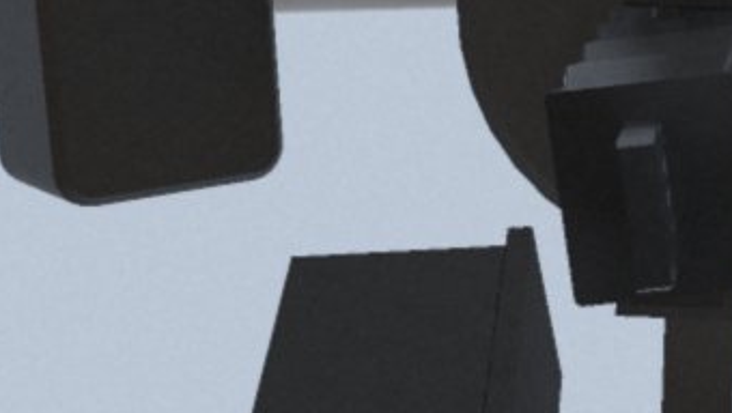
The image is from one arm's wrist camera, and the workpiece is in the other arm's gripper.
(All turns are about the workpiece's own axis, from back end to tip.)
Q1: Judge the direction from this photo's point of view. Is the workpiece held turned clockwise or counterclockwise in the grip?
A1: Counterclockwise
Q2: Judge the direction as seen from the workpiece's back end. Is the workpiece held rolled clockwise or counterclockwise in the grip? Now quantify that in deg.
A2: Clockwise, 9°
